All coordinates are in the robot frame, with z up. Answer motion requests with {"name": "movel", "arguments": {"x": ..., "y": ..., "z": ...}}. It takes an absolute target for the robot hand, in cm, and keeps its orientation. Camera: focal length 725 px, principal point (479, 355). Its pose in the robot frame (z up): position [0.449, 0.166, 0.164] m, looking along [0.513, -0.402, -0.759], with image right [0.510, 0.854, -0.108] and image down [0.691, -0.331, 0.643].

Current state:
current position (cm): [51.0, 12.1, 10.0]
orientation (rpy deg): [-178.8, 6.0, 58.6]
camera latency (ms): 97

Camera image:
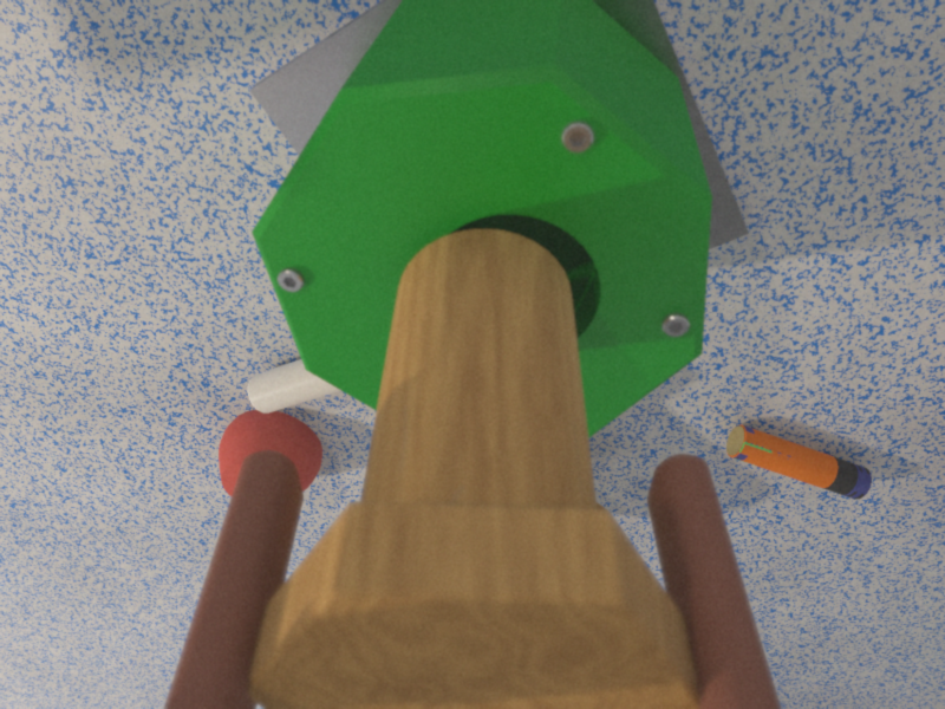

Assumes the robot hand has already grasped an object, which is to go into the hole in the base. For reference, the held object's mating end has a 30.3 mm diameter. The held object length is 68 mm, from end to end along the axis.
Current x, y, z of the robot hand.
[51.0, 12.1, 10.0]
